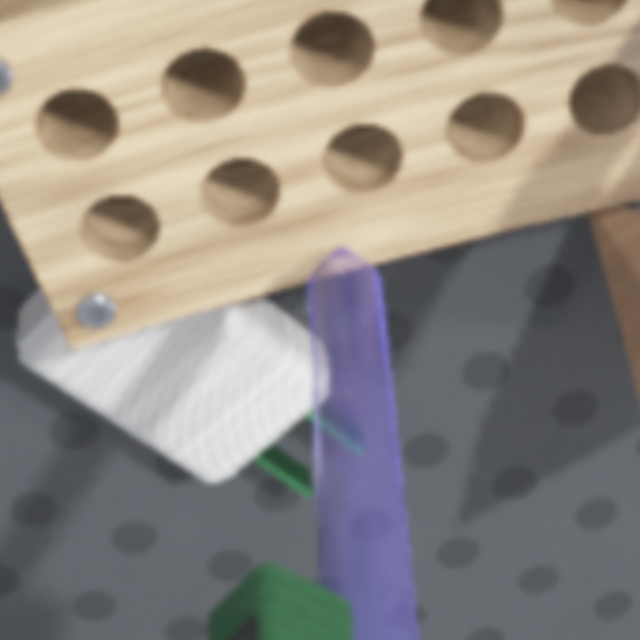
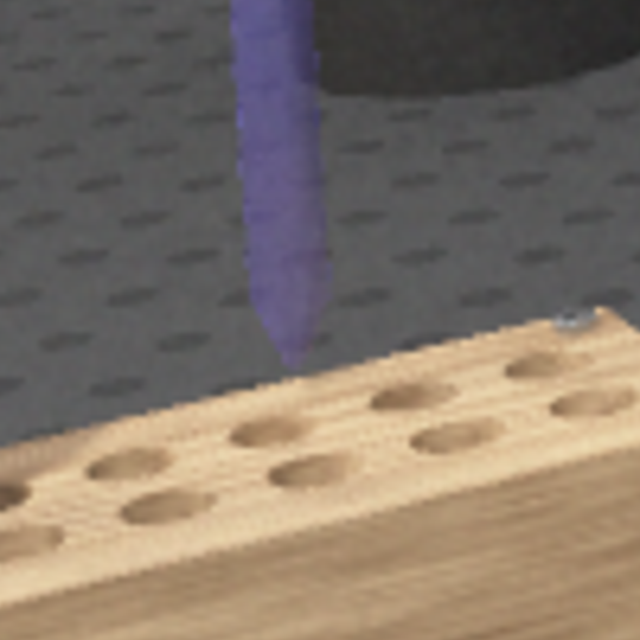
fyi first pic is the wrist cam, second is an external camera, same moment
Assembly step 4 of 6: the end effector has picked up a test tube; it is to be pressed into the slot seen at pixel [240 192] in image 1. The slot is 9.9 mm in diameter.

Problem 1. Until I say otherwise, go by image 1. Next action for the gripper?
Swing the test tube's back end 5° right and 2° to the far side, pivoting on its leading end. Move the test tube 10.5 mm left and 9.5 mm to the near side. Then slide it straight in.
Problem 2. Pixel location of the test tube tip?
[341, 252]
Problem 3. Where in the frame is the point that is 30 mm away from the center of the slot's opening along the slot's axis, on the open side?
[263, 334]
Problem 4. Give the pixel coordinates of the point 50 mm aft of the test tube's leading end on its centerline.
[362, 527]
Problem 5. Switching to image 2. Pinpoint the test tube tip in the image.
[294, 363]
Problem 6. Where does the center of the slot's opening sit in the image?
[413, 397]
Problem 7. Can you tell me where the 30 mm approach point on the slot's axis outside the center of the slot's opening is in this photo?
[370, 127]
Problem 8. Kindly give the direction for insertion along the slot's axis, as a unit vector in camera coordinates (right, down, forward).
[0.10, 0.94, 0.33]
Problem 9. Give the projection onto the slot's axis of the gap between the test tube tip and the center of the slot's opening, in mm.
3.4 mm
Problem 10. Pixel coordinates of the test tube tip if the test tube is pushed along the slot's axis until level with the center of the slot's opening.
[299, 393]
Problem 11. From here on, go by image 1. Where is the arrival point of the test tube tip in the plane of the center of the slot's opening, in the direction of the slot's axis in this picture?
[338, 238]
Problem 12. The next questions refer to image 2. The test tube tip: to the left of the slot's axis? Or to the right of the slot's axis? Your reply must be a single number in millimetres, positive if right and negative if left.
-11.9
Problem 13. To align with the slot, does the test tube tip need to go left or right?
right
